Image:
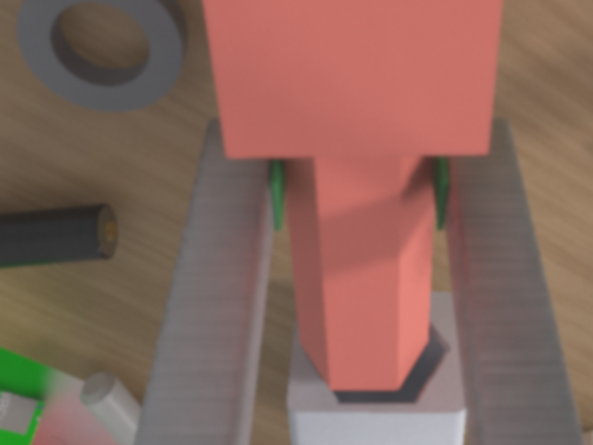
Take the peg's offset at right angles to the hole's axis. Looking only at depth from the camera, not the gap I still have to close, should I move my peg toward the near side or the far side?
Toward the far side.
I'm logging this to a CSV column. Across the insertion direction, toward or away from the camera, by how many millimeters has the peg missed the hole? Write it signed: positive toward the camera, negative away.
2
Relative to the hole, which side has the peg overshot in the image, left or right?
Left
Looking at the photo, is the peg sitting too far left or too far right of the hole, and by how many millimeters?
Too far left, 3 mm
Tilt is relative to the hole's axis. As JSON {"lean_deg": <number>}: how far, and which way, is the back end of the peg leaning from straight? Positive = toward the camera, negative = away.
{"lean_deg": 2}
